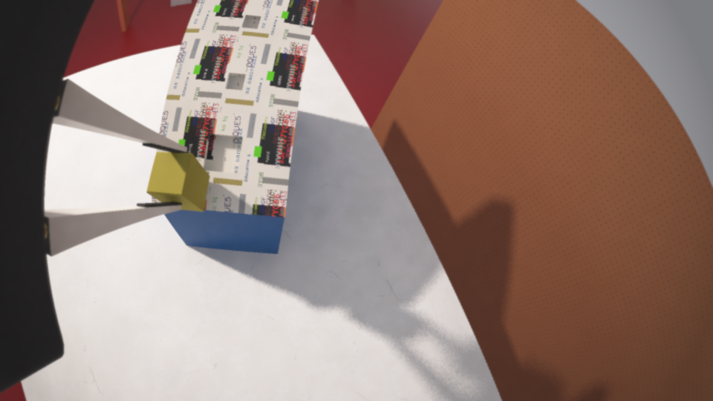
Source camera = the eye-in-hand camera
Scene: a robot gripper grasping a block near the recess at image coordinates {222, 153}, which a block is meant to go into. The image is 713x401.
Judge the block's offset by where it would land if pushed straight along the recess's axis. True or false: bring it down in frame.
False
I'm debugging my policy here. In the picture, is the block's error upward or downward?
Downward
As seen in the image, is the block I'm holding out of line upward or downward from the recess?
downward
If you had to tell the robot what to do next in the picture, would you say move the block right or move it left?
I'd say move it right.
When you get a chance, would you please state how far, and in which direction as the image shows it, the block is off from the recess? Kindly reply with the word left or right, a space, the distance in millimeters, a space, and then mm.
left 21 mm
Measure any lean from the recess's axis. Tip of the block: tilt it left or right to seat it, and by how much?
Left by 5°
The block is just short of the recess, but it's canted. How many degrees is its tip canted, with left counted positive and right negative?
-5°
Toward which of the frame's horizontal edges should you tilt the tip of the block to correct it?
Toward the top edge
